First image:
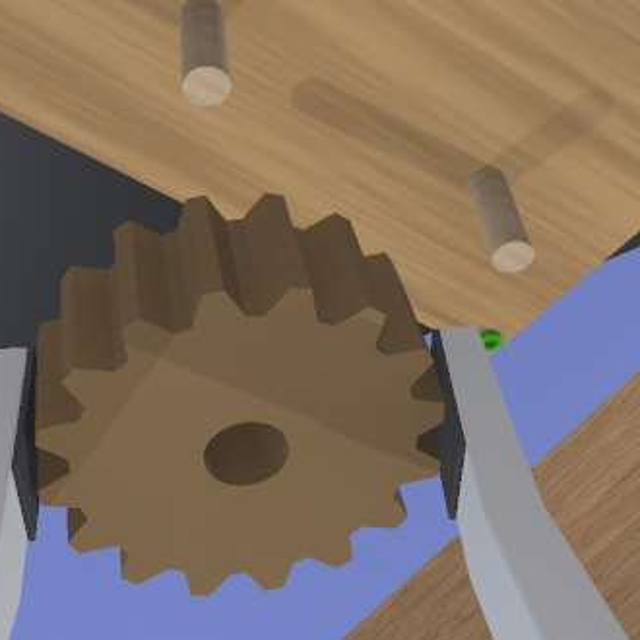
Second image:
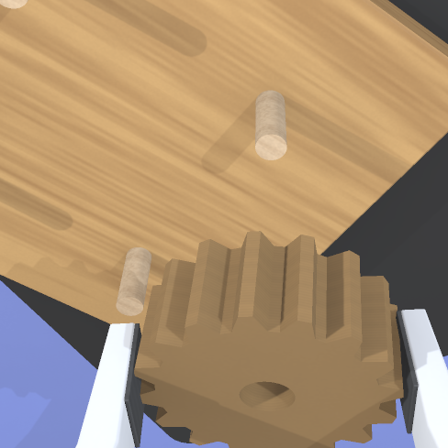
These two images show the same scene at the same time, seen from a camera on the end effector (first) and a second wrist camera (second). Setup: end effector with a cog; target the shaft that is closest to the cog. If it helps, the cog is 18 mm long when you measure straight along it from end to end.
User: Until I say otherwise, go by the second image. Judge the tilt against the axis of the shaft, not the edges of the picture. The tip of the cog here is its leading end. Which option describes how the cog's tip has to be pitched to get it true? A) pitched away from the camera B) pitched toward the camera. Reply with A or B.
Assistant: A
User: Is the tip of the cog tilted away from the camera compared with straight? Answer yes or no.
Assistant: no
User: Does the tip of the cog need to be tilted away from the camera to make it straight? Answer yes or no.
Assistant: yes
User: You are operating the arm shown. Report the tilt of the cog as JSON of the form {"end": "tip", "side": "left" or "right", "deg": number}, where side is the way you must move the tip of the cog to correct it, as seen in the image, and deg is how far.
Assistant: {"end": "tip", "side": "left", "deg": 4.3}
